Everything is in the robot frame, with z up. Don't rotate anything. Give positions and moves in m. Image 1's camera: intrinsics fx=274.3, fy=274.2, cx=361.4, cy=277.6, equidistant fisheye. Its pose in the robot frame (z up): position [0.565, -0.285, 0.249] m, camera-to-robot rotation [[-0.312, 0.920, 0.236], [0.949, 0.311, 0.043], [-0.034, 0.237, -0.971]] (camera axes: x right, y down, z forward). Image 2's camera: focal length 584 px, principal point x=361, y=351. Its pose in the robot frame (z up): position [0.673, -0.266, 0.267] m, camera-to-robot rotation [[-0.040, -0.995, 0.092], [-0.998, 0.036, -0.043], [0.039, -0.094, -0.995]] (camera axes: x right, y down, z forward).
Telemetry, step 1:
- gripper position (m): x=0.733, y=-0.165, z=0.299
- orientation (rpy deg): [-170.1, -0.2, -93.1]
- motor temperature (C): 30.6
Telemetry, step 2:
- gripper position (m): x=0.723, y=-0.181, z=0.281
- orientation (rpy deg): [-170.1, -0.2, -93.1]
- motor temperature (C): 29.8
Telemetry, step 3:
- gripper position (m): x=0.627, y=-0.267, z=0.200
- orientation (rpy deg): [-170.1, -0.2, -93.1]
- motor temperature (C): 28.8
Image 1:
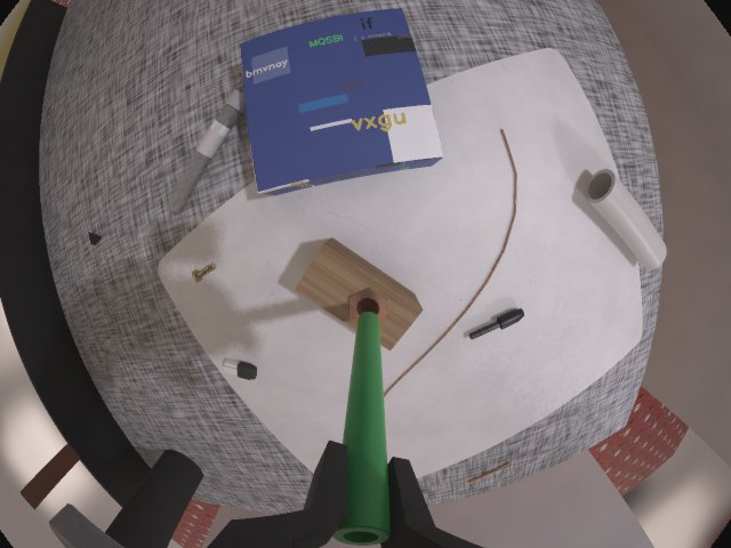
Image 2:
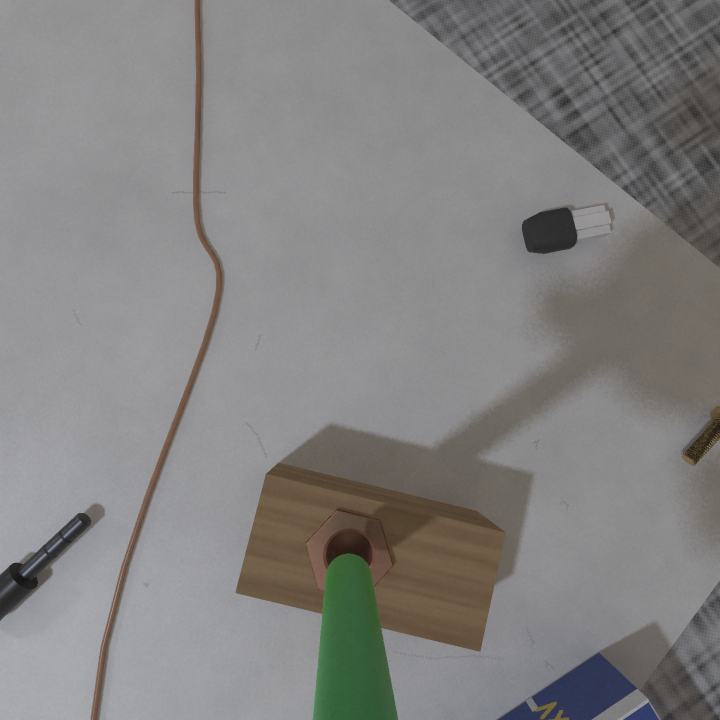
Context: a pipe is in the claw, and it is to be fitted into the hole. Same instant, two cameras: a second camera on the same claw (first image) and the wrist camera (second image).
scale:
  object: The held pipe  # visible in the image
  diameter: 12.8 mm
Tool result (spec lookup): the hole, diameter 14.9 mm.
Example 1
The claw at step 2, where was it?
x=0.723, y=-0.181, z=0.281

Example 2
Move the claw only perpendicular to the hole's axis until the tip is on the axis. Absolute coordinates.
x=0.627, y=-0.268, z=0.200
